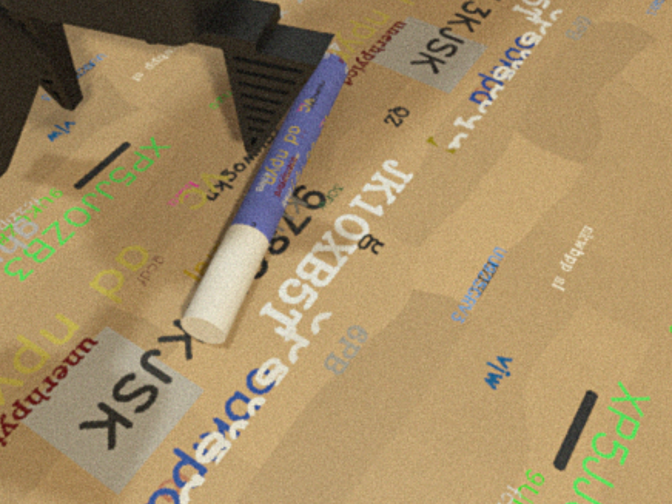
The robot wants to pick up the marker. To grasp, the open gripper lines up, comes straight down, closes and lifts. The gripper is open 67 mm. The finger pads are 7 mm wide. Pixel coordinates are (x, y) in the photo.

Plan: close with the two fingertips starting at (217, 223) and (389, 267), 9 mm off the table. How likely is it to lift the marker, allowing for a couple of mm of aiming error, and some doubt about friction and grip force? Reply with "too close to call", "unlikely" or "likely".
too close to call
